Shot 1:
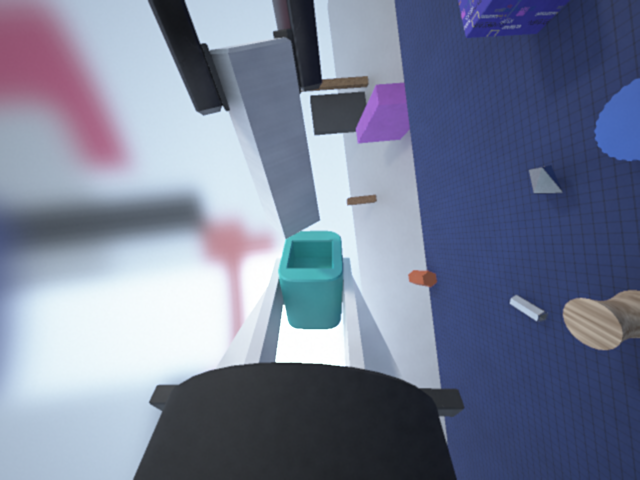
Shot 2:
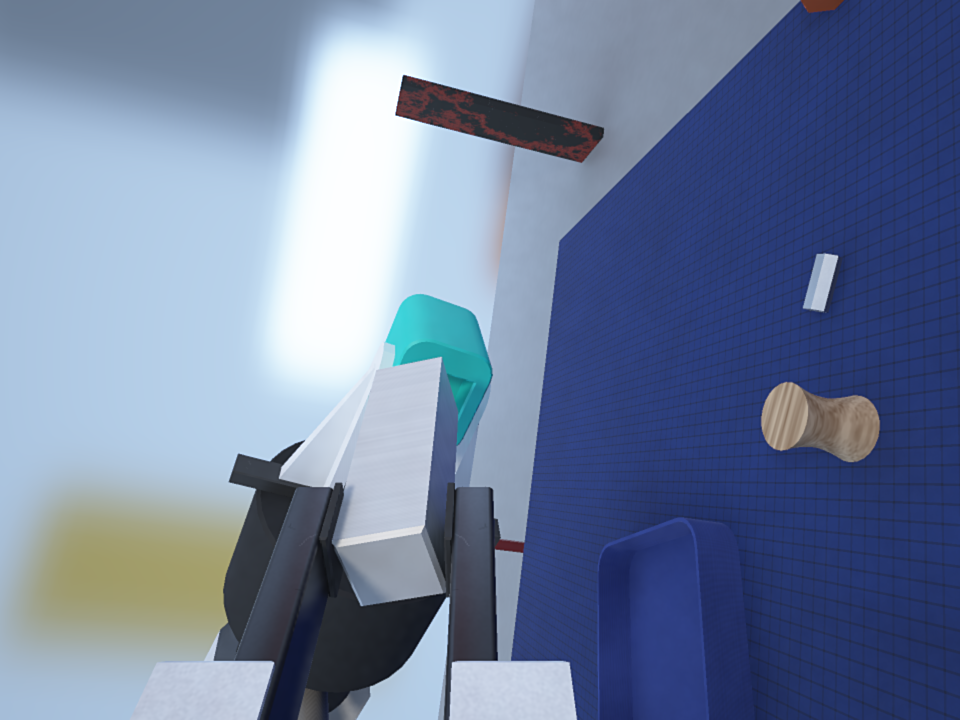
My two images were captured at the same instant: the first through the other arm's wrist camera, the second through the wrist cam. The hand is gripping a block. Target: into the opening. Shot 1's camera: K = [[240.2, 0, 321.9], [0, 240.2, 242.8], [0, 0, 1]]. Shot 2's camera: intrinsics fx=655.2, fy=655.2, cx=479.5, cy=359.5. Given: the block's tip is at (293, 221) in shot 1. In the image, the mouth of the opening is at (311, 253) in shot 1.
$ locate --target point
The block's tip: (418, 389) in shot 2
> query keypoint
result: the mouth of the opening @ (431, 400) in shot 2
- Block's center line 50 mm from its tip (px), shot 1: (264, 109)
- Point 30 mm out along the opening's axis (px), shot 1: (307, 198)
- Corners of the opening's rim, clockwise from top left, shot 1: (293, 240), (331, 240), (332, 267), (287, 267)
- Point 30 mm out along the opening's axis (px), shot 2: (438, 456)
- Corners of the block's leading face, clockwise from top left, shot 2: (380, 370), (439, 358), (454, 408), (398, 418)
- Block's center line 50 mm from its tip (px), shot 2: (400, 508)
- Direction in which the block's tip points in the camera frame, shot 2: [0.00, -0.50, 0.87]
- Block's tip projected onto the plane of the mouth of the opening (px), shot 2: (416, 369)
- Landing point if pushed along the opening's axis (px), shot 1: (295, 242)
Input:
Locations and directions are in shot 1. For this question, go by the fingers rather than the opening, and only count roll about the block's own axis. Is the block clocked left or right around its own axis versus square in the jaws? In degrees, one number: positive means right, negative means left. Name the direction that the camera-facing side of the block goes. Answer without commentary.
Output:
12.9
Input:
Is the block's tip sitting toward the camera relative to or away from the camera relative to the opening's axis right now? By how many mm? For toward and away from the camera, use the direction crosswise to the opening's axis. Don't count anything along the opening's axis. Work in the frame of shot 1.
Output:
Away, 10.1 mm
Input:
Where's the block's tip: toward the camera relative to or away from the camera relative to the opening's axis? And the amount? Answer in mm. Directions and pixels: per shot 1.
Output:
Away, 10.1 mm
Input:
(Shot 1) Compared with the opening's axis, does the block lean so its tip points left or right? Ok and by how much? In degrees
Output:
Right, 6.5 degrees
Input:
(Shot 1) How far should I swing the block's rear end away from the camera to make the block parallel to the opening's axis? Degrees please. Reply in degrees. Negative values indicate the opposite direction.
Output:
4.3
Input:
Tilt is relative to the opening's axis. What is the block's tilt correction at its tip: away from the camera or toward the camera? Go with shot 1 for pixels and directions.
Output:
The tip needs 4.3° toward the camera.
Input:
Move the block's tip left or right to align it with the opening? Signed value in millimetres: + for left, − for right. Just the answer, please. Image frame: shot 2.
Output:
-3.7
